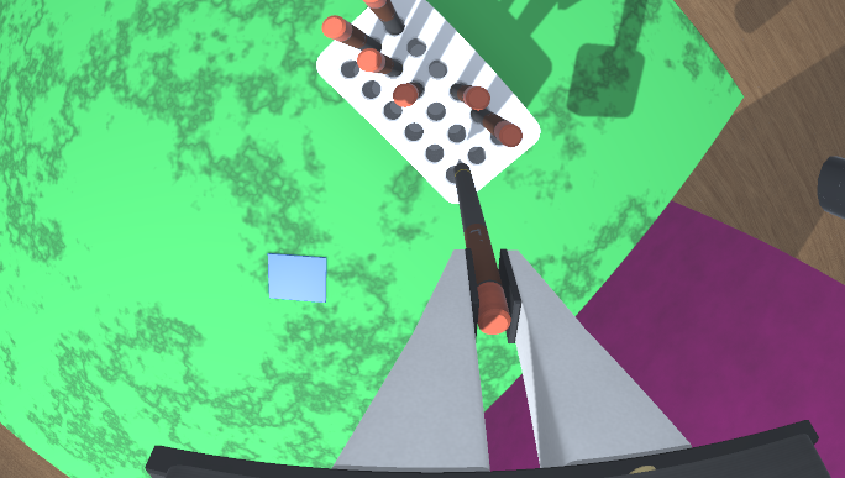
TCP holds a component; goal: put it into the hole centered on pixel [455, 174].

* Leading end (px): [459, 160]
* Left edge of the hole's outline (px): [445, 174]
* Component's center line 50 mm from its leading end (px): [467, 194]
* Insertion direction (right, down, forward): [-0.01, -0.48, 0.88]
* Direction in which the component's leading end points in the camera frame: [-0.01, -0.56, 0.83]

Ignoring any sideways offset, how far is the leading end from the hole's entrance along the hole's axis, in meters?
Unclear from nearly end-on: probably 0.0000 to 0.0250 m. A side view would help.
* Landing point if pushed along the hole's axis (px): [457, 154]

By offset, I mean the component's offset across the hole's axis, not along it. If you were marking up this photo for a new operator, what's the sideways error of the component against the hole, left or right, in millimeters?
Right, 1.2 mm

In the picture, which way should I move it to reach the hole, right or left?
left

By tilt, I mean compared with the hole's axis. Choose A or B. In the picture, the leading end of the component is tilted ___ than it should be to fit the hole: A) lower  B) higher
B

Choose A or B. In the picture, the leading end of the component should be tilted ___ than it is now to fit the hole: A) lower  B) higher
A

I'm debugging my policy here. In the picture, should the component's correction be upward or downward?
Downward

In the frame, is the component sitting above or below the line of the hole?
Above
